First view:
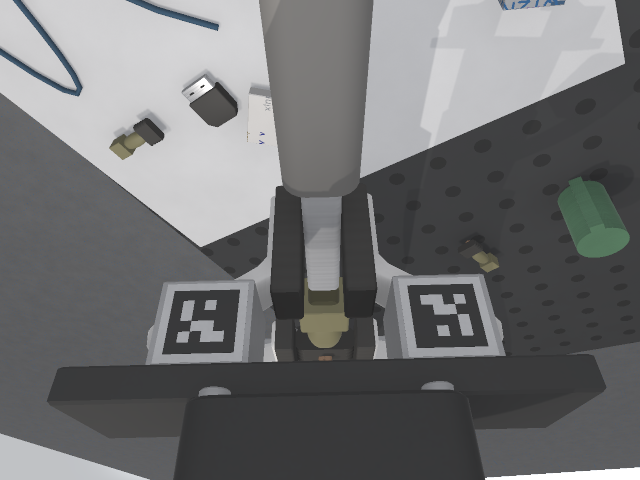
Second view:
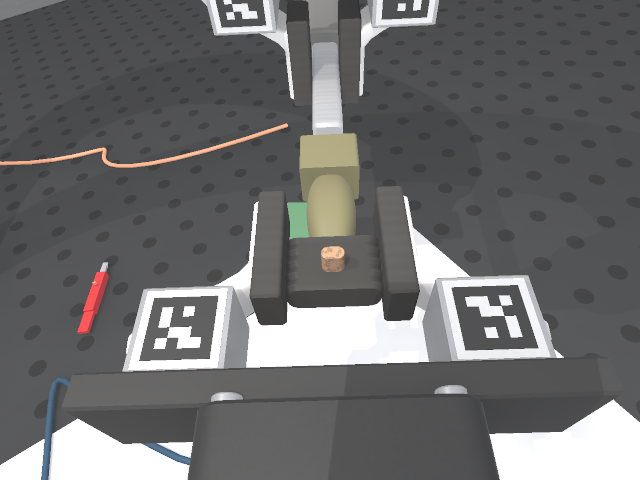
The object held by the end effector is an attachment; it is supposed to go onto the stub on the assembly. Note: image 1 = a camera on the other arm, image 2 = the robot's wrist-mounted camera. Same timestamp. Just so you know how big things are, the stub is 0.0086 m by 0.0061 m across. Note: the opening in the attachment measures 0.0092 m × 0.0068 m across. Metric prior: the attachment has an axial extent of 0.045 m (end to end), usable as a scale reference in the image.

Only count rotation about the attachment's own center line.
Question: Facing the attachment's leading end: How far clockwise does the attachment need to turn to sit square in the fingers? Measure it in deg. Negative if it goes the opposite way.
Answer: 0

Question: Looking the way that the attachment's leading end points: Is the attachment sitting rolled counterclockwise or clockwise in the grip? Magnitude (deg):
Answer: 0°
